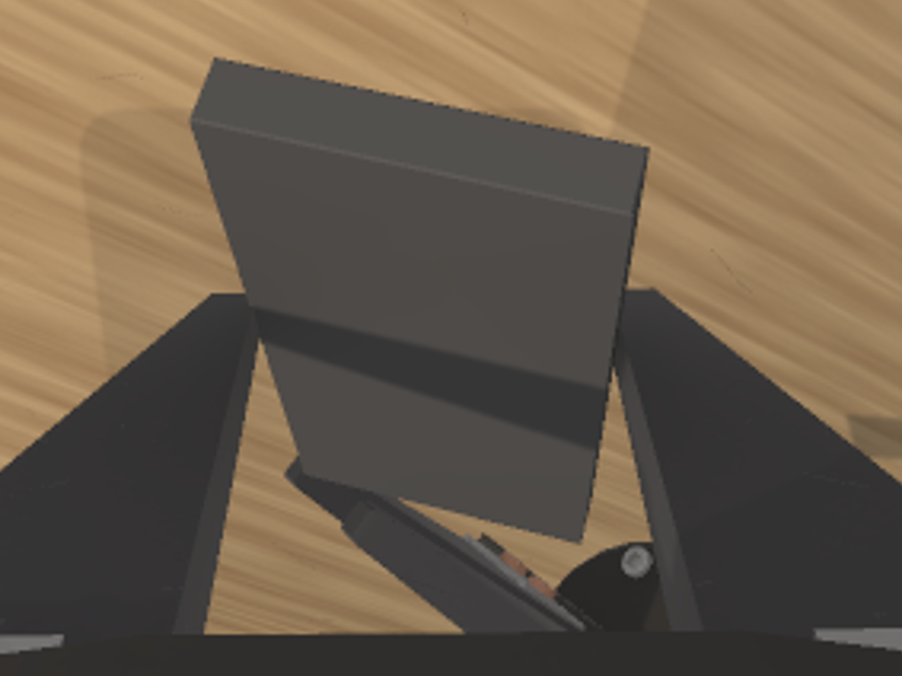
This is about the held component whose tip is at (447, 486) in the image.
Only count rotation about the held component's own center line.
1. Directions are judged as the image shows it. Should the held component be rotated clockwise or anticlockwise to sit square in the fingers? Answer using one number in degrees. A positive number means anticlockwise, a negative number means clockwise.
16
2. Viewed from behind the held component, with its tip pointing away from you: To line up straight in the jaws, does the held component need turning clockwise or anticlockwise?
Anticlockwise
